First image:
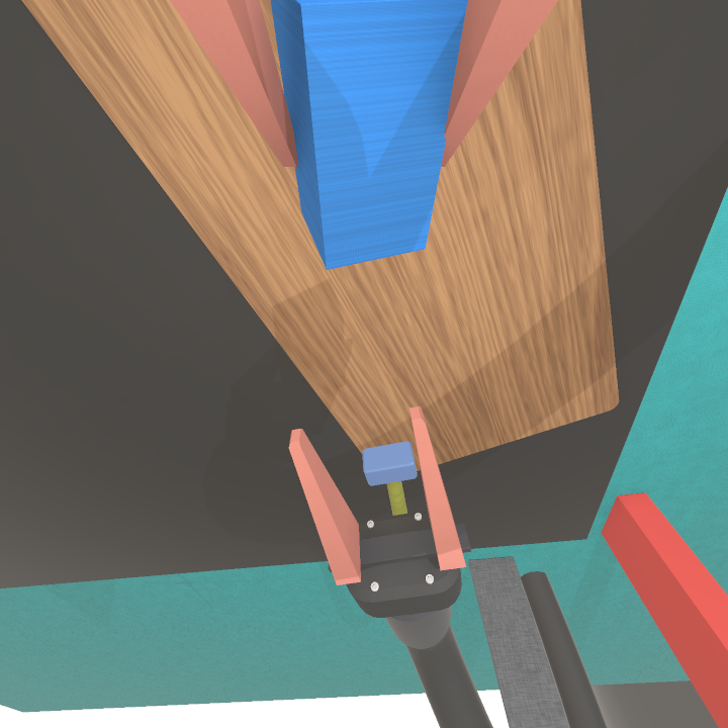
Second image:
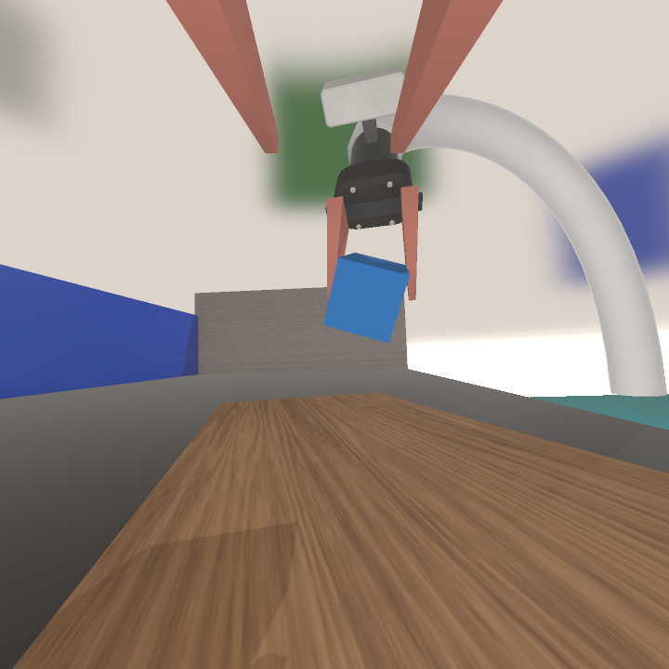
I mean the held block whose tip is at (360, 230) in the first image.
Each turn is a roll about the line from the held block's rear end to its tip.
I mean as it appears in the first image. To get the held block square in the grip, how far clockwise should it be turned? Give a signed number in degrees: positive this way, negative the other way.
+19

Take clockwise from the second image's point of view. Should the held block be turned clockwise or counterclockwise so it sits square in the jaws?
counterclockwise

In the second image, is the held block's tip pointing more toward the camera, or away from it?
toward
